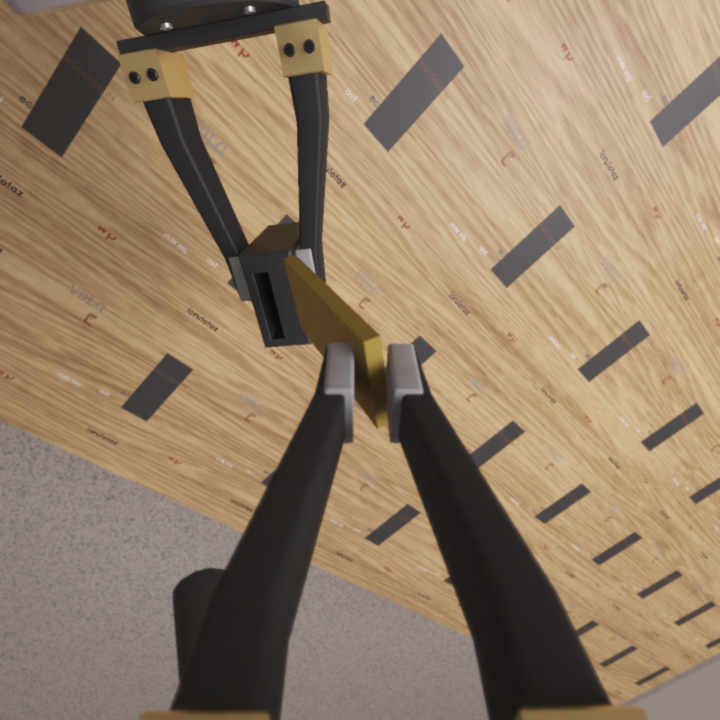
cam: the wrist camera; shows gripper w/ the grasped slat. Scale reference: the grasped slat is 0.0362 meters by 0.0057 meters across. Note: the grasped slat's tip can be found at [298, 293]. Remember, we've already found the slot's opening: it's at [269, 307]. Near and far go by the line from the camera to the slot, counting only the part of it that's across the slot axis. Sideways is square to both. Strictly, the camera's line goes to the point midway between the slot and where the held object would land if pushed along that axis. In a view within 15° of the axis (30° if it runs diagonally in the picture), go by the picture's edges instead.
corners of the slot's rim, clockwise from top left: [253, 274], [267, 272], [284, 338], [271, 339]
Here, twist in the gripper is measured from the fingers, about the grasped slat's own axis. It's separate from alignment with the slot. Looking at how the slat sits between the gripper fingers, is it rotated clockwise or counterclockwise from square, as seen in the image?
Counterclockwise
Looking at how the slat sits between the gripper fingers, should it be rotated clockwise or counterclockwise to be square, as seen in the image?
Clockwise
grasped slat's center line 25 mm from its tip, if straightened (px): [285, 318]
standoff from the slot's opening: 20.1 mm
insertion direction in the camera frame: [0.08, -0.53, 0.84]
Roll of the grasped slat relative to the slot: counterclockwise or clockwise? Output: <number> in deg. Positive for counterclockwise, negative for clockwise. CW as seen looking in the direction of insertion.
1
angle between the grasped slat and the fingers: 25°
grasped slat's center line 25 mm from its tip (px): [318, 316]
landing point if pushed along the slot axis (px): [306, 277]
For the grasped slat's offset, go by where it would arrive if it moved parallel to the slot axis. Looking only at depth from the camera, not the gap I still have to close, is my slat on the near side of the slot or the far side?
It's on the near side.
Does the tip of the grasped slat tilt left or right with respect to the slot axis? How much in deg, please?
26° left
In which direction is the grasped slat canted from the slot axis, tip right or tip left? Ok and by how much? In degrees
26° left
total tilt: 30°
